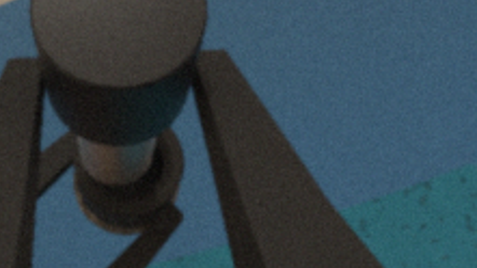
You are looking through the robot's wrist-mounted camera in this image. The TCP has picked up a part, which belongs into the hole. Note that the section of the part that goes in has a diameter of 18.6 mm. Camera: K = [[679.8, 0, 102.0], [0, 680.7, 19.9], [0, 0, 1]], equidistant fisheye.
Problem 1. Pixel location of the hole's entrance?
(129, 161)
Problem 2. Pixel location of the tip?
(116, 149)
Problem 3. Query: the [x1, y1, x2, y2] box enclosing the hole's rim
[93, 127, 164, 196]
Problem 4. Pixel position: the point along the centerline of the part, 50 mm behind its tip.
(117, 72)
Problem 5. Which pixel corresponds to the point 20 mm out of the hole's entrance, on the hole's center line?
(131, 143)
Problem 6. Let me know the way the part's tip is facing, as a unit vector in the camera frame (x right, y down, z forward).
[0.01, 0.47, 0.88]
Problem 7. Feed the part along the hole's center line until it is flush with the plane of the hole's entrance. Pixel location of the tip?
(116, 155)
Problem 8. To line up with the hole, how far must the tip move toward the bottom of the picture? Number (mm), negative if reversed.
1.5
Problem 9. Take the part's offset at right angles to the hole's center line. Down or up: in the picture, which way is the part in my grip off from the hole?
up
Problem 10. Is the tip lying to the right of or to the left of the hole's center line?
left
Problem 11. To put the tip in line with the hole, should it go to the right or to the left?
right
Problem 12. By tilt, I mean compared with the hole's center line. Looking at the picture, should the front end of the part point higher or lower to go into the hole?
higher
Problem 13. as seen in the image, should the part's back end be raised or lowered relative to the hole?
it should be lowered.
